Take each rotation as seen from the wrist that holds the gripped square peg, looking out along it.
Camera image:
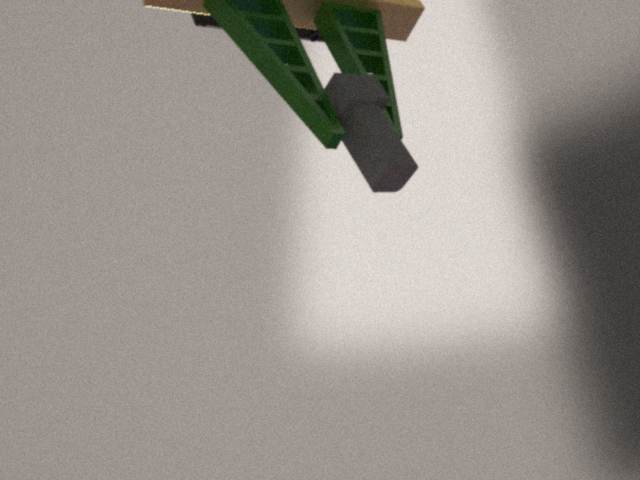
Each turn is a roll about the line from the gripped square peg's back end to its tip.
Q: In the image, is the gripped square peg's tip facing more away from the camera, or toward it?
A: Toward
